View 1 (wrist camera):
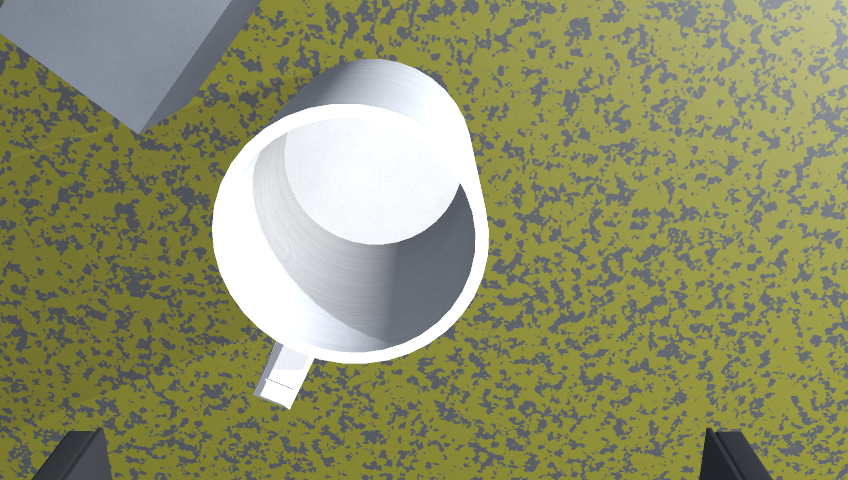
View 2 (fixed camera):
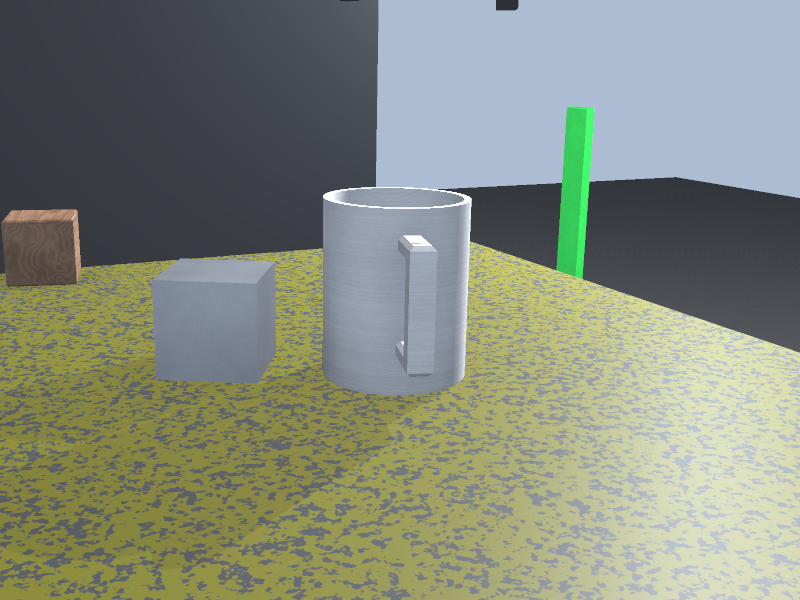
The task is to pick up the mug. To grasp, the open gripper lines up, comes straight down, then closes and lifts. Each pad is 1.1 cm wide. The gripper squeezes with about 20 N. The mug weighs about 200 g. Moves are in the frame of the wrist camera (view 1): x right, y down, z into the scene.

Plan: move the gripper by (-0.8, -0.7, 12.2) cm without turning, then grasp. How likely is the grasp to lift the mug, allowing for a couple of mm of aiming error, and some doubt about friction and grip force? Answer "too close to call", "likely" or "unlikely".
likely

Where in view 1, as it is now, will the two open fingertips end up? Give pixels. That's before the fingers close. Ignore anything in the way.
(243, 323) and (532, 323)

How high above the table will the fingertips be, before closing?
6.2 cm
